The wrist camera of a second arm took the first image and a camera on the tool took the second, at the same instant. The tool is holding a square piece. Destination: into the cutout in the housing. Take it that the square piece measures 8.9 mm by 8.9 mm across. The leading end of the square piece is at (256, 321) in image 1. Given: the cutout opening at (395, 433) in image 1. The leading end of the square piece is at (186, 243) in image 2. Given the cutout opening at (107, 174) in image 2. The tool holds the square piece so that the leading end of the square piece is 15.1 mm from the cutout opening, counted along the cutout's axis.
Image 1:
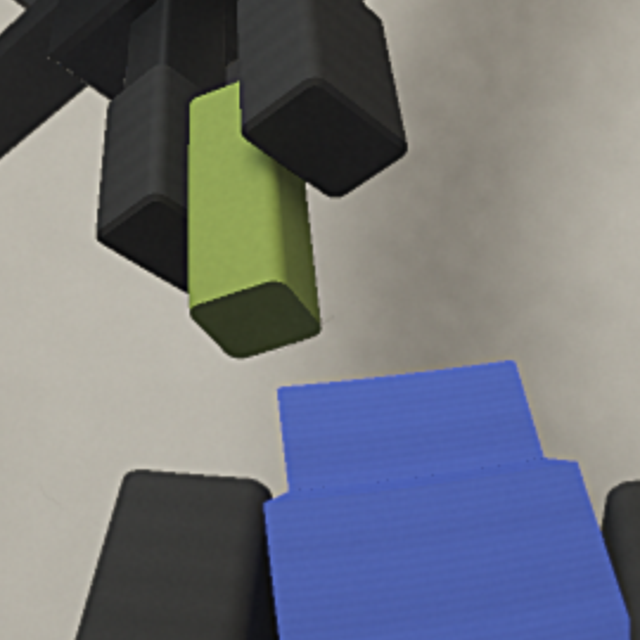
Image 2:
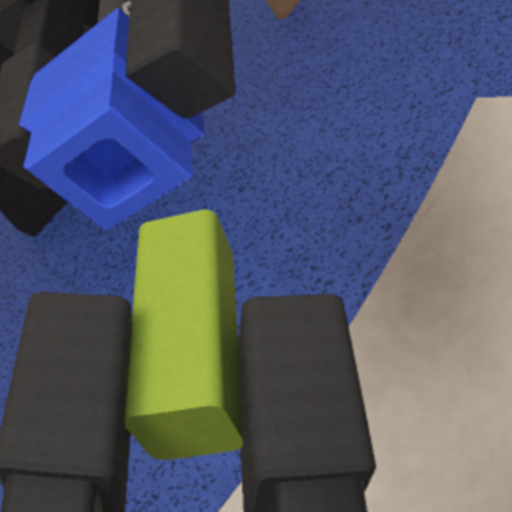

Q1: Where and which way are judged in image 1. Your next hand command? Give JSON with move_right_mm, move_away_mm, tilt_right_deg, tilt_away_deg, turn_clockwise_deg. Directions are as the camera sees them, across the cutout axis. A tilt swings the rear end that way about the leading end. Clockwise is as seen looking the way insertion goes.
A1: {"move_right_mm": 9.2, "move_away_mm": -4.2, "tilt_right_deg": -1, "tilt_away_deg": 2, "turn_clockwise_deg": -23}
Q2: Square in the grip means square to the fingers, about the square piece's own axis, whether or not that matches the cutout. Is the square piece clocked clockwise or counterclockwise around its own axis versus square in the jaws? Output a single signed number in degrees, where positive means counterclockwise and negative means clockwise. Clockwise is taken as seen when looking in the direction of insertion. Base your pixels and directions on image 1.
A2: 18
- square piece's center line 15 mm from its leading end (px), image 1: (248, 190)
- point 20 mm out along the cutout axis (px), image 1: (356, 232)
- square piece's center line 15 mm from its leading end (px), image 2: (185, 349)
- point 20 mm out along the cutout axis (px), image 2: (97, 290)
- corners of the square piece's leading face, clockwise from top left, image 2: (135, 224), (213, 207), (236, 259), (162, 275)
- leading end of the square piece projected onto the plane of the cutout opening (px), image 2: (183, 159)
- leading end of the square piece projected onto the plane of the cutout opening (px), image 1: (271, 477)
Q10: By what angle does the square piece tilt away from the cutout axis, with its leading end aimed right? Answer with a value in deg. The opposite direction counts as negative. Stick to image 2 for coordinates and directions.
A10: 2
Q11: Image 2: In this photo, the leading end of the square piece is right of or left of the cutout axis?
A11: right
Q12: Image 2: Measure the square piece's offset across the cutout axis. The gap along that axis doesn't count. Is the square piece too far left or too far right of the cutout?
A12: right
